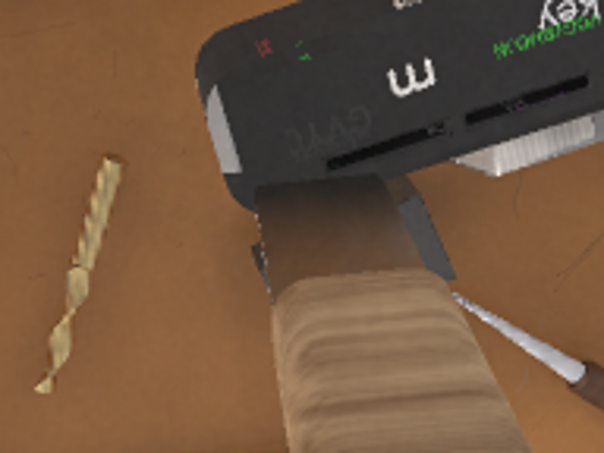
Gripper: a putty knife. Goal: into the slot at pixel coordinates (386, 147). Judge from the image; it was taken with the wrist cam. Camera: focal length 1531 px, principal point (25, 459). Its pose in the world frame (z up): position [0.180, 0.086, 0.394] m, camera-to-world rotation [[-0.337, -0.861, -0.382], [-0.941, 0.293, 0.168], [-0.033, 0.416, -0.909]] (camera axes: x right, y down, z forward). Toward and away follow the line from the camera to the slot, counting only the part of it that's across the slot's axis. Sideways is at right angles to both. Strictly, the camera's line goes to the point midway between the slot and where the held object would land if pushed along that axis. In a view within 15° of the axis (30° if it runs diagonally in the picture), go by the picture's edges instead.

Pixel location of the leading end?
(315, 181)
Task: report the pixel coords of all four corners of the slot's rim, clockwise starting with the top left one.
(326, 161), (444, 122), (447, 133), (329, 172)
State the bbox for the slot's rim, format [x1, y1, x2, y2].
[326, 122, 447, 172]
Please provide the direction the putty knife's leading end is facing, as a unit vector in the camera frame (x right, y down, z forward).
[0.09, -0.42, 0.90]
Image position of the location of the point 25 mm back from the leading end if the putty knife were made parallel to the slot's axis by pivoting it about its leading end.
(337, 225)
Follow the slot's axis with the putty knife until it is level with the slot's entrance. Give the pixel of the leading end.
(297, 143)
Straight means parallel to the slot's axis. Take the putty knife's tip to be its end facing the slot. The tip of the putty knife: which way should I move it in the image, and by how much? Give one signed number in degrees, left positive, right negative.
2.0°
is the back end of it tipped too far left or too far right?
left
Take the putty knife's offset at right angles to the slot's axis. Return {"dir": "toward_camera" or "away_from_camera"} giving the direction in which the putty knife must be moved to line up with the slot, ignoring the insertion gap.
{"dir": "away_from_camera"}
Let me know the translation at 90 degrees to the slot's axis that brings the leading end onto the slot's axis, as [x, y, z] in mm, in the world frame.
[-5.7, -14.4, 0.2]
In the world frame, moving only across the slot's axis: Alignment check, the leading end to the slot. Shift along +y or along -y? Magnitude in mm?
14.4 mm -y
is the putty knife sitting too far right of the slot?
no
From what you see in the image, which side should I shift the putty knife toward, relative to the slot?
The right
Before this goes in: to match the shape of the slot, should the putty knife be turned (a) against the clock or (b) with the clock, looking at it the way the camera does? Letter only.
a
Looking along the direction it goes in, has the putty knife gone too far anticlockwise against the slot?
No
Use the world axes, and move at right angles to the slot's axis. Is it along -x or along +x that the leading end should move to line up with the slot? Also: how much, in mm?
5.7 mm -x
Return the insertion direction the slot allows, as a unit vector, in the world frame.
[0.00, -0.02, -1.00]
